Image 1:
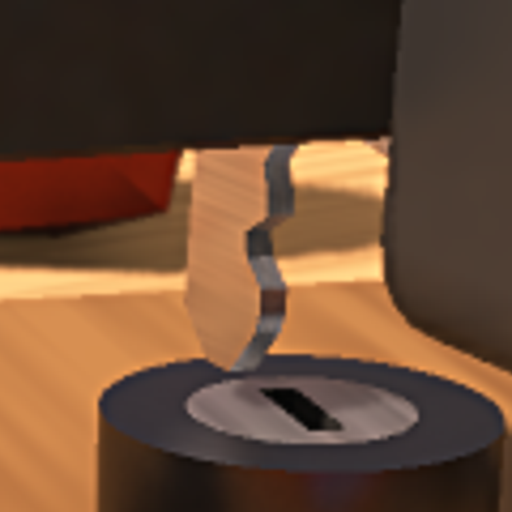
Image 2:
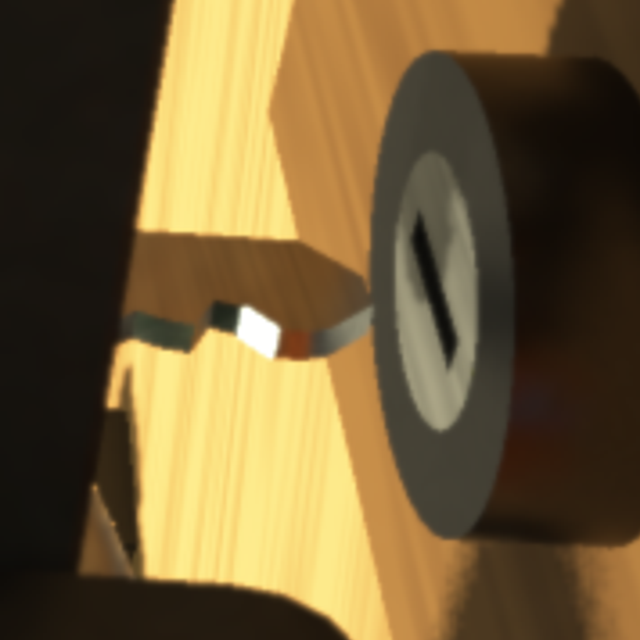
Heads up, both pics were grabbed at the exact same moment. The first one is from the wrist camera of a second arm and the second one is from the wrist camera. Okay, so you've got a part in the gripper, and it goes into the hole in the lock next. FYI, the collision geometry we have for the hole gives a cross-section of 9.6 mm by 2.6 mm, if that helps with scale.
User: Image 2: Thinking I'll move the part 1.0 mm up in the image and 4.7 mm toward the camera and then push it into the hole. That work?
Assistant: Not yet. Turn the part 12° clockwise, as seen from its rear end. Then make that move, and guide it straight in.
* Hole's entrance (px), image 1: (302, 409)
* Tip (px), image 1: (230, 364)
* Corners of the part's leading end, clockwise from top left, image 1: (206, 360), (232, 357), (255, 368), (229, 371)
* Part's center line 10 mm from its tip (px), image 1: (242, 211)
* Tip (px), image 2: (365, 304)
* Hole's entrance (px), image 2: (434, 289)
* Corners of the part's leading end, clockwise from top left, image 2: (362, 275), (374, 304), (368, 333), (356, 304)
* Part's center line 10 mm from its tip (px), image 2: (191, 293)
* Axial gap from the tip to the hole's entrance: 2.6 mm
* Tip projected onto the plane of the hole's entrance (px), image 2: (410, 306)
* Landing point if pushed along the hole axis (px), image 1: (229, 403)
